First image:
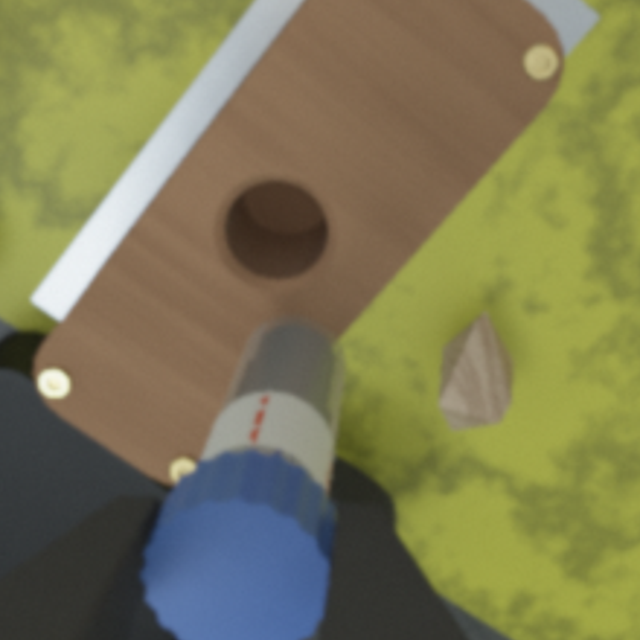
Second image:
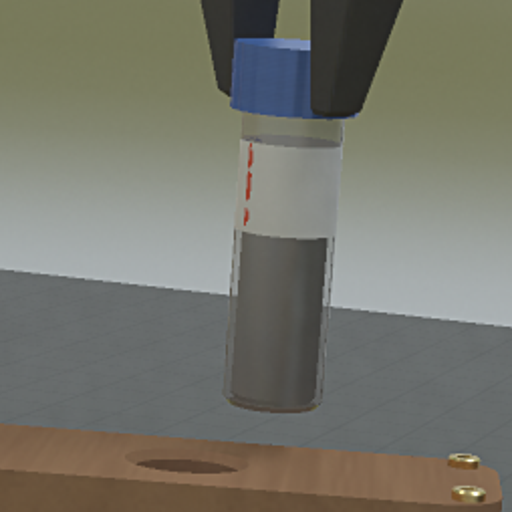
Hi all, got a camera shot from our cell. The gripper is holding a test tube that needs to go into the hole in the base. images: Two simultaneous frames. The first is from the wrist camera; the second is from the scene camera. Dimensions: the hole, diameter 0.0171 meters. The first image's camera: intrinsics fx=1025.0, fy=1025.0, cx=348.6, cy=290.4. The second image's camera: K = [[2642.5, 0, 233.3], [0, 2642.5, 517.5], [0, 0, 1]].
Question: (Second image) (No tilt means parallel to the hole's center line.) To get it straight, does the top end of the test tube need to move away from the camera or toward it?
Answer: Away

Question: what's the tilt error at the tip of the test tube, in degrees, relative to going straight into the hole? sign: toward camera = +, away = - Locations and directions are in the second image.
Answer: -2°

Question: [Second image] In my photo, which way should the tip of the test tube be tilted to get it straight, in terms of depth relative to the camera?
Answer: Toward the camera

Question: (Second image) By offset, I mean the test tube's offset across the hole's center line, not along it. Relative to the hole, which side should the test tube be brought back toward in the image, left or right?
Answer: Left

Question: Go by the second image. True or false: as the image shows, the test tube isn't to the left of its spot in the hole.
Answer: True

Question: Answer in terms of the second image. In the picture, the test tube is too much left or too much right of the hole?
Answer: Too much right

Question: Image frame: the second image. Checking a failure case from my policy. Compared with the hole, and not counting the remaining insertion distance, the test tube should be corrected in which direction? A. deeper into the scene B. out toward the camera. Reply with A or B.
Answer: B

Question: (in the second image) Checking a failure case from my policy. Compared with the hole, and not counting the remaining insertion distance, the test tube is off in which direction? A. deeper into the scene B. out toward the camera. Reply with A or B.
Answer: A
